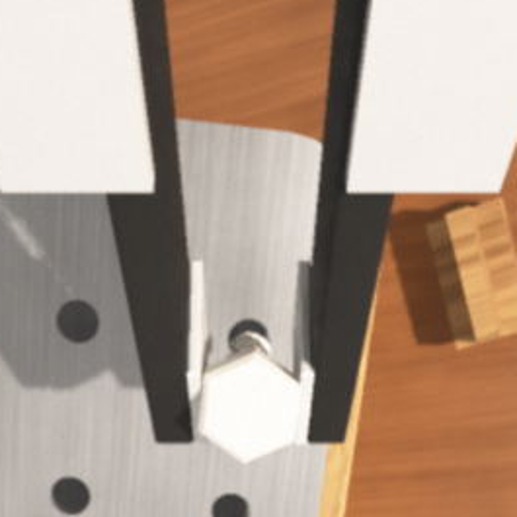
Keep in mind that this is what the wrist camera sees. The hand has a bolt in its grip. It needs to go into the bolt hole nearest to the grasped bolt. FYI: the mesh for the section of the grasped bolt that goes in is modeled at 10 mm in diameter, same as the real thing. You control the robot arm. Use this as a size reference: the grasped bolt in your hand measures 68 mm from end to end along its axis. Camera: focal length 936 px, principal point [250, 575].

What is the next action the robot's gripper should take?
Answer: It's lined up and straight, so slide it straight in.
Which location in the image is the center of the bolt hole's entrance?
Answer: [248, 340]
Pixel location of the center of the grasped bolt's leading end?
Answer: [248, 354]
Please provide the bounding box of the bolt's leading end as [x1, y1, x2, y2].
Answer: [227, 332, 269, 375]
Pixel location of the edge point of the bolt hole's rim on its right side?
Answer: [269, 340]
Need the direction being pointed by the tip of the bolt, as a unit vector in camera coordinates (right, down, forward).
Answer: [0.00, -0.35, 0.94]
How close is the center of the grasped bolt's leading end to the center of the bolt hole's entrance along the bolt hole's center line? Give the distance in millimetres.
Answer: Hard to tell when looking along the axis: about 22 to 48 mm. A look from the side would settle it.
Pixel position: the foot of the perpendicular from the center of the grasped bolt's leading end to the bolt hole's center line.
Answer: [248, 354]
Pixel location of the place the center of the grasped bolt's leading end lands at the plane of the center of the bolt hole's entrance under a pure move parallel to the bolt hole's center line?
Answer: [248, 340]
